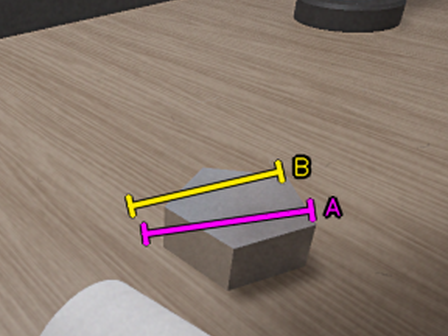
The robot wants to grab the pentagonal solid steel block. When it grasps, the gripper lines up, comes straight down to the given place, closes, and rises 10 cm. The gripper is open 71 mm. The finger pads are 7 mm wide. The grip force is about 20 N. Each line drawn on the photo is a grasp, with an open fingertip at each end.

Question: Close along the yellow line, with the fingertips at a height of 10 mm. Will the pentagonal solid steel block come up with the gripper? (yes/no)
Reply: no
